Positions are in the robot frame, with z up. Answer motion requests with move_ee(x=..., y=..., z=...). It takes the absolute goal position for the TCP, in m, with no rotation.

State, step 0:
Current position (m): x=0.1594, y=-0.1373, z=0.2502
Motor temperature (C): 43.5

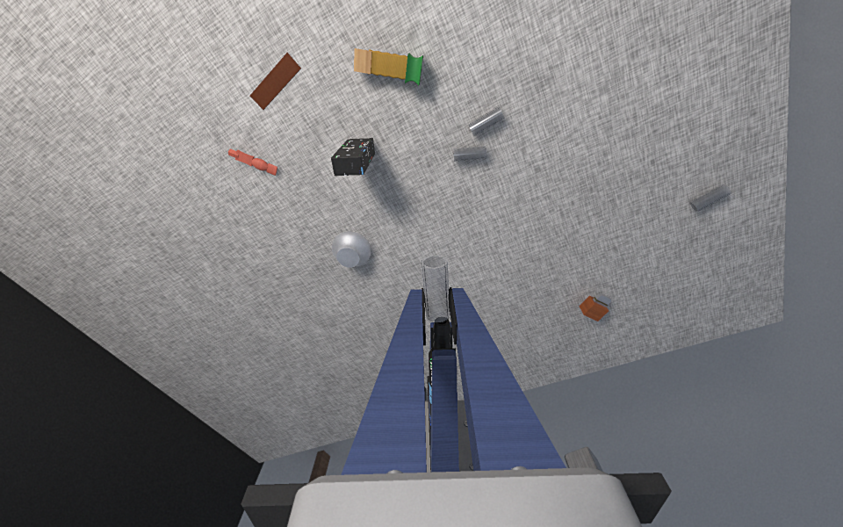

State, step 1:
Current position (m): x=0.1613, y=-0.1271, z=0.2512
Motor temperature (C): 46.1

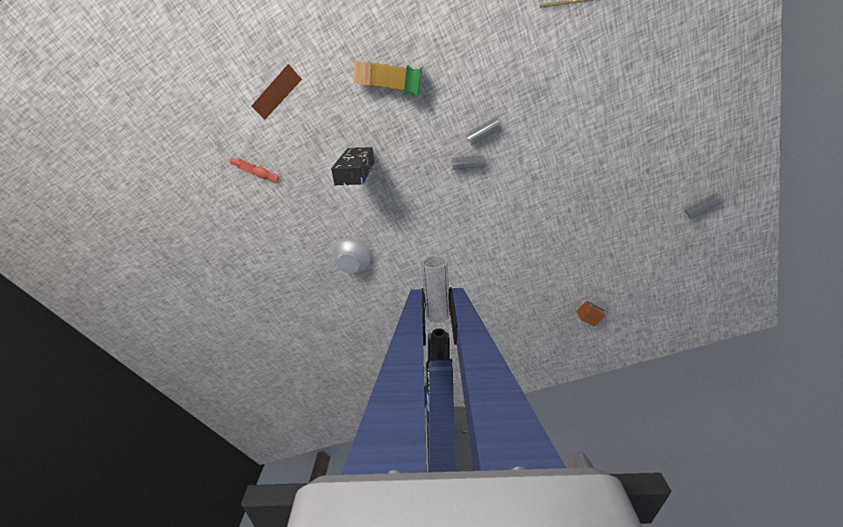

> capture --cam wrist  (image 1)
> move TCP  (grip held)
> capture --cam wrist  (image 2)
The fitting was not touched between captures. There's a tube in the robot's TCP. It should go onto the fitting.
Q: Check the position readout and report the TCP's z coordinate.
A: 0.2512 m
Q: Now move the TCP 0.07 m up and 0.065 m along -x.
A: move_ee(x=0.0963, y=-0.1271, z=0.3212)
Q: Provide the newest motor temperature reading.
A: 46.1 C
